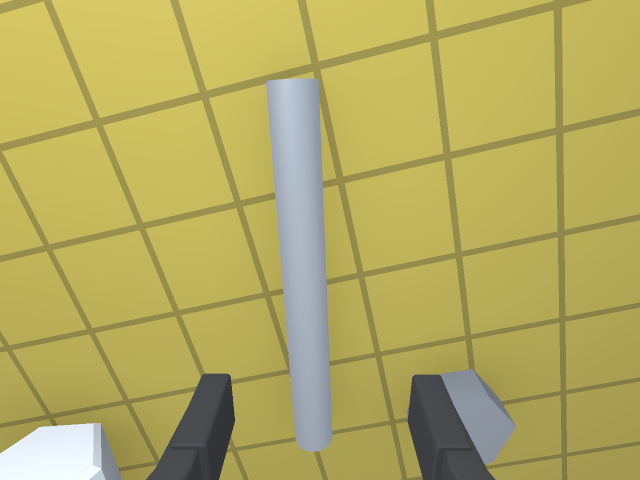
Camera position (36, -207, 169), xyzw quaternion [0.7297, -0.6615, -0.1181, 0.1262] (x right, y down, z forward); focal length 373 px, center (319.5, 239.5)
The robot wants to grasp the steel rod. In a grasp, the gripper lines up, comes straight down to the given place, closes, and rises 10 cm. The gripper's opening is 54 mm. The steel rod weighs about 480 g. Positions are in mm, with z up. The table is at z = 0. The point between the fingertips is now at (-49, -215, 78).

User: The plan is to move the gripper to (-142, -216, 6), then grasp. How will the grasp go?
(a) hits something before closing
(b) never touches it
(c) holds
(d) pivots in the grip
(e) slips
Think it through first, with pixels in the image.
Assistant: Open fingertips: (259, 434) and (354, 434)
Their height above the table: 6 mm
Way in: clear.
The fingers overlap it by 14 mm from their tips.
Width at the pads: 20 mm
Once gripped, the pads press on it head-on.
Weight: about 480 g
Center of mass: (305, 289), 91 mm horizontally from the middle of where it's gripped
That's more twist than the pads can resist.
Answer: d

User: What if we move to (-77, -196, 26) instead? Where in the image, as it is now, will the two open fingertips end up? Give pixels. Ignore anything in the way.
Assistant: (217, 359) and (333, 360)

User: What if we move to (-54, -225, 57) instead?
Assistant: (275, 368) and (422, 368)

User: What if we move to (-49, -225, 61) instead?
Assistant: (272, 364) and (426, 364)

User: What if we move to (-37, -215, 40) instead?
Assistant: (255, 302) and (393, 302)

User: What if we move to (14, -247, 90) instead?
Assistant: (372, 226) and (615, 227)

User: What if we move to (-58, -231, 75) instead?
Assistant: (285, 418) and (452, 419)

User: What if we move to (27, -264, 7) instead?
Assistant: (391, 139) and (519, 140)
